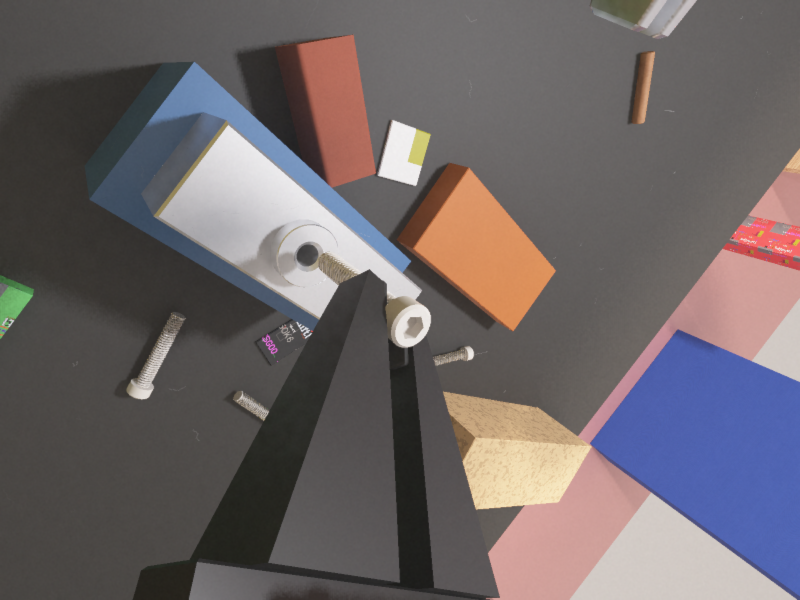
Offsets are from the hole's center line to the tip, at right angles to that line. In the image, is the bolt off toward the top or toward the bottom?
Top
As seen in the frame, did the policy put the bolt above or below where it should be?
Above
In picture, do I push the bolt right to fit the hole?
No
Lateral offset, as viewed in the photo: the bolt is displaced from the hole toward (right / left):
Right
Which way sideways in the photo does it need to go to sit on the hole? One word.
left
